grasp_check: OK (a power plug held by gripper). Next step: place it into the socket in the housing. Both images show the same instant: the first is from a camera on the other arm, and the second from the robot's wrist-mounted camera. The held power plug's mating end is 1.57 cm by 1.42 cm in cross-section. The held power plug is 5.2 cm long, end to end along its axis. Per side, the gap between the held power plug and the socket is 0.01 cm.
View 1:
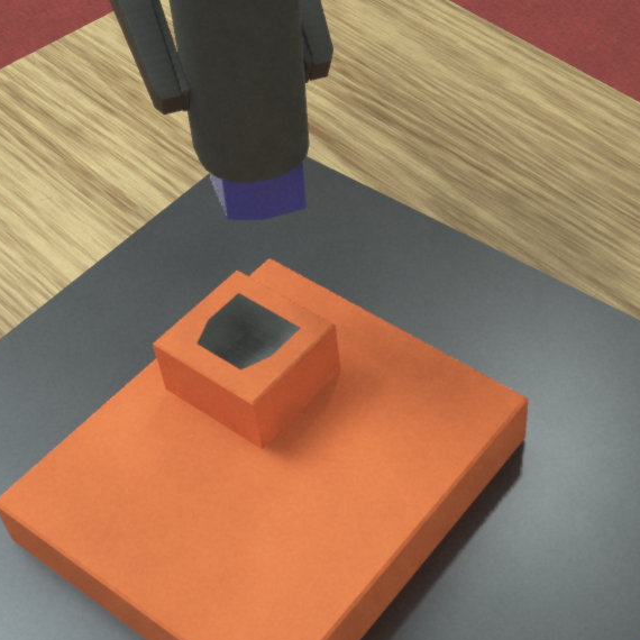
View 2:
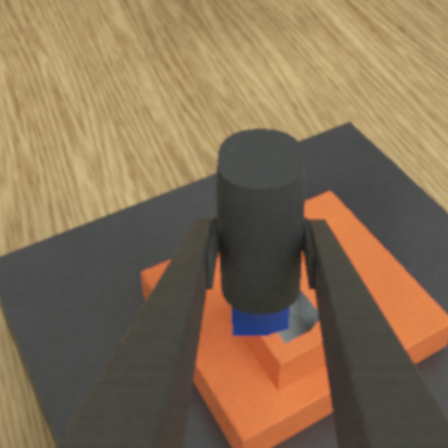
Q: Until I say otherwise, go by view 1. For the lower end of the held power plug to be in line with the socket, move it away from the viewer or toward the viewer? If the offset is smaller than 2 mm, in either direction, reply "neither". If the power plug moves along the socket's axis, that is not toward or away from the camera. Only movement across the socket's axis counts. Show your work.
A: View 1: lower end at (256, 191), socket at (244, 333)
View 2: lower end at (260, 311), socket at (291, 312)
Let g be the gap along the axis, d the offset away from view 1's camera, and s the offset to the right in view 1
s ≈ 7.0 mm
In view 1 it looks 25.6 mm out along the axis: 0.67 g + 0.74 d - 0.02 s = 25.6
In view 2 it looks -0.5 mm out along the axis: 0.59 g - 0.81 d + 0.05 s = -0.5
Solving: g = 20.6 mm, d = 16.1 mm
So: toward
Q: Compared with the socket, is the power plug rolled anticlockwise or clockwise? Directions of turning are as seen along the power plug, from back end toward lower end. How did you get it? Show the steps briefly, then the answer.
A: Across its lower end, its midline runs from (219, 200) to (292, 181)
Matched to the socket, that would run from (230, 212) to (281, 170)
So it's rolled about 31° clockwise
So: clockwise
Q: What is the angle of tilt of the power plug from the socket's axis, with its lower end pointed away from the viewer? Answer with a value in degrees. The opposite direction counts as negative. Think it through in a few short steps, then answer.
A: If it were straight, the power plug would be seen about 48° from end-on
It's seen about 46° from end-on
Its back end leans 48 - 46 = 2° toward the viewer, so its lower end points away from the viewer
So: 2
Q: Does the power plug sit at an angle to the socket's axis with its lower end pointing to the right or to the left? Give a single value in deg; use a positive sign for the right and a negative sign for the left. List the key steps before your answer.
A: Lower end at (256, 191)
30 mm back along its center line: (241, 61)
If it were straight, that would be at (233, 58)
The difference has a component of 6.5 px to the right
At about 6.01 px/mm, that's 6.5 / 6.01 = 1.1 mm
Its back end leans asin(1.1 / 30) = 2° that way, so its lower end points to the left
So: -2
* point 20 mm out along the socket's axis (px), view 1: (229, 259)
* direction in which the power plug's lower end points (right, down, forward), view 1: [-0.04, 0.64, 0.77]
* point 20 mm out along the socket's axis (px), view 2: (295, 269)
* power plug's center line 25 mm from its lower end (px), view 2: (260, 244)
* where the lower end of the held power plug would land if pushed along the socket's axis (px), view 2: (258, 356)
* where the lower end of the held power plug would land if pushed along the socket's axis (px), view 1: (269, 267)
